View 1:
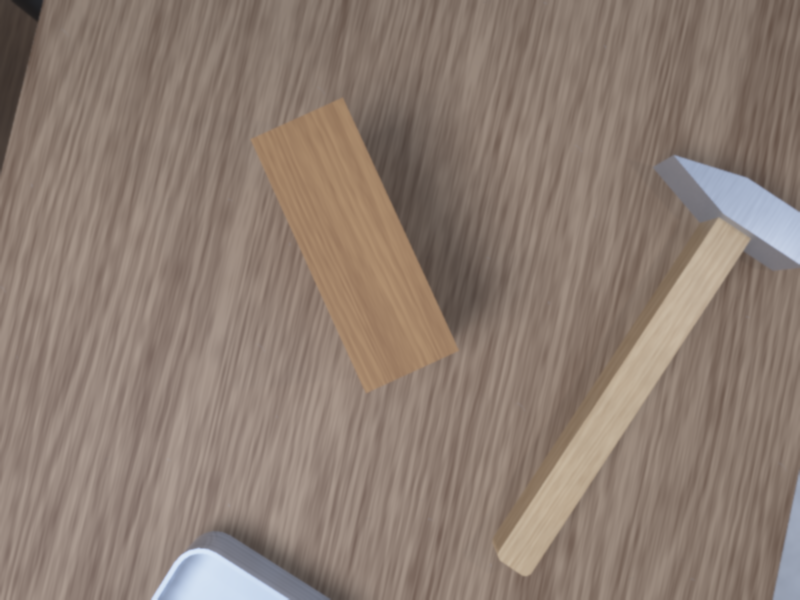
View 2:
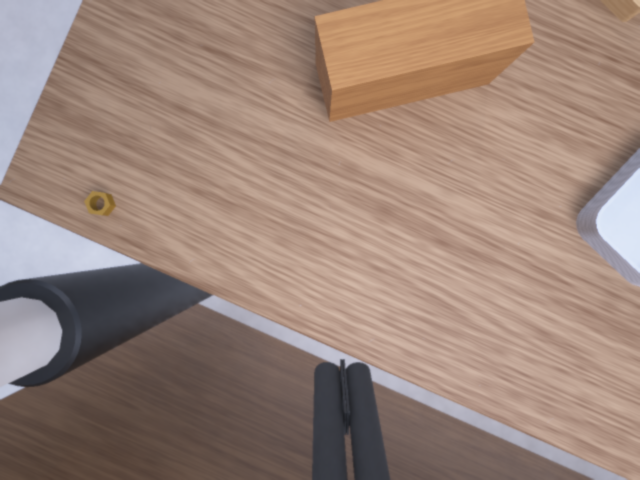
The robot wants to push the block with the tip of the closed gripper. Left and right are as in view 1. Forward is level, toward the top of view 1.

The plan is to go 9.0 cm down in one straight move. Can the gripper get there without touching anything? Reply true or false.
true
